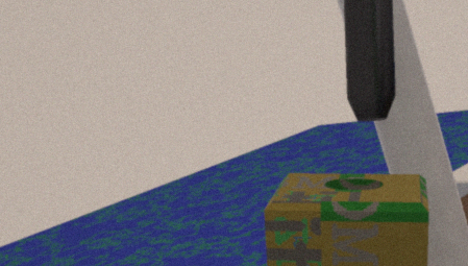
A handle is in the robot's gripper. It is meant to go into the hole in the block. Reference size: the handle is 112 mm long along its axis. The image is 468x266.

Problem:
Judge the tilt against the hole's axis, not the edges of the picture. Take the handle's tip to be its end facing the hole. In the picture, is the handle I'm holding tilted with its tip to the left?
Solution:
No
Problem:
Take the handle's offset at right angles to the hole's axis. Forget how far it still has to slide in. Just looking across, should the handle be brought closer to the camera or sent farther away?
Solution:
closer
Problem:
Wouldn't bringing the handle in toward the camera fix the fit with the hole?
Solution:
Yes
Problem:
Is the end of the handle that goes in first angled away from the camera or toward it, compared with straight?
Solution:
toward
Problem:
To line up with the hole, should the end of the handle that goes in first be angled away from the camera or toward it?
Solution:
away
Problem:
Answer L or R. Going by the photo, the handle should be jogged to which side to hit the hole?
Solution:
L
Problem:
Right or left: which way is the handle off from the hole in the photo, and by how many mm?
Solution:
Right, 3.2 mm
